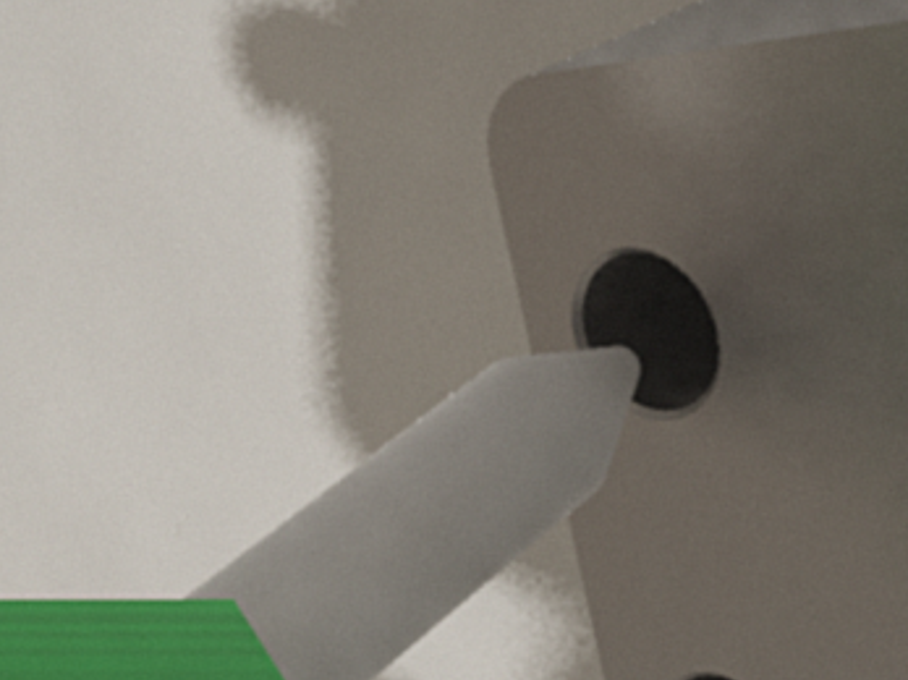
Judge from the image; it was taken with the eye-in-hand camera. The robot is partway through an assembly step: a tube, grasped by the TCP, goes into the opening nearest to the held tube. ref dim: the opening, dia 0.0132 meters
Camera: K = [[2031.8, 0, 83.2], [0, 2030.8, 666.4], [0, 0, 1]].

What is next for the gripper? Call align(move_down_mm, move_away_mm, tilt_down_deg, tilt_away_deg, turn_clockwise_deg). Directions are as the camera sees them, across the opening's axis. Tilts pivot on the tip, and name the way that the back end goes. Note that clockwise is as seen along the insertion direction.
align(-1.2, -1.4, -7, 1, 0)
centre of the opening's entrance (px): (643, 335)
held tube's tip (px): (622, 364)
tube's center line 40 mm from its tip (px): (296, 625)
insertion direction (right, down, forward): [0.77, -0.43, 0.47]
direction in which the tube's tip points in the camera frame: [0.70, -0.53, 0.49]
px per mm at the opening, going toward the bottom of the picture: 12.7
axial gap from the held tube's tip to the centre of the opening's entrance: 2 mm
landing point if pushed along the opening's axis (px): (638, 355)
